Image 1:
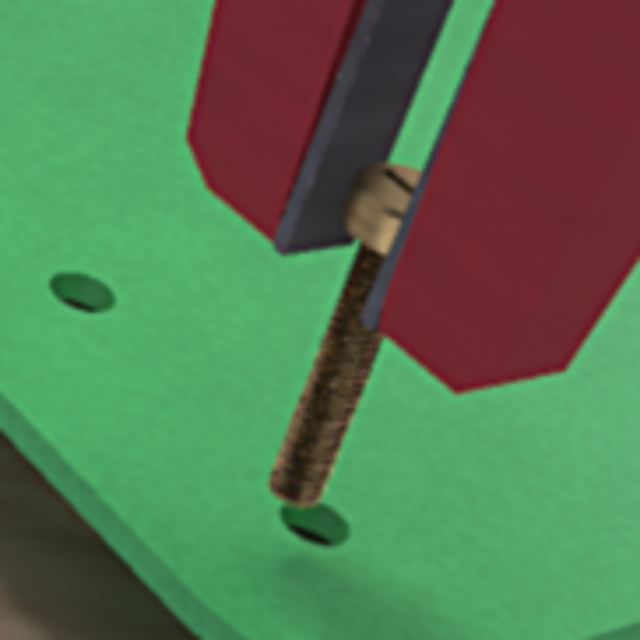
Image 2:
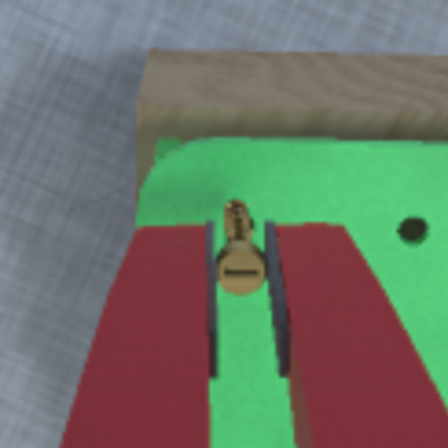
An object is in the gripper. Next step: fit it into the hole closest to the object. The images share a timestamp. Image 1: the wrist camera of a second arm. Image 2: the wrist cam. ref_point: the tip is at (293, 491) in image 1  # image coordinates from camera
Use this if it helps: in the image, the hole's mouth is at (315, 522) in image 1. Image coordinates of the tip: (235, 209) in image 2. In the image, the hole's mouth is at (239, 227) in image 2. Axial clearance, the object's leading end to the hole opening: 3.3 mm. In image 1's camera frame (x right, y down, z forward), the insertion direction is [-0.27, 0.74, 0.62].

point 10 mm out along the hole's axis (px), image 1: (380, 373)
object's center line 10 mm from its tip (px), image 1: (355, 333)
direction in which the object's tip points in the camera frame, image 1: [-0.25, 0.76, 0.60]
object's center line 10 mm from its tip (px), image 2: (238, 242)
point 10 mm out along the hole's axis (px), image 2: (239, 259)
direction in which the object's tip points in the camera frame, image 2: [-0.02, -0.33, 0.94]
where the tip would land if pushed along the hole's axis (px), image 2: (236, 200)
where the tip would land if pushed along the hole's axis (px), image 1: (272, 540)

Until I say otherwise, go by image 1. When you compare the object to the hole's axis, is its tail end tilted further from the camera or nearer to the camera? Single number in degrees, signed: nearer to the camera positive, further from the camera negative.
-1

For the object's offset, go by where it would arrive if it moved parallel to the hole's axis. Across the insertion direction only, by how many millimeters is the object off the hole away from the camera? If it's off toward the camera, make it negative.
-3.2 mm

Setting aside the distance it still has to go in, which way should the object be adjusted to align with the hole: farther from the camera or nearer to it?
Farther
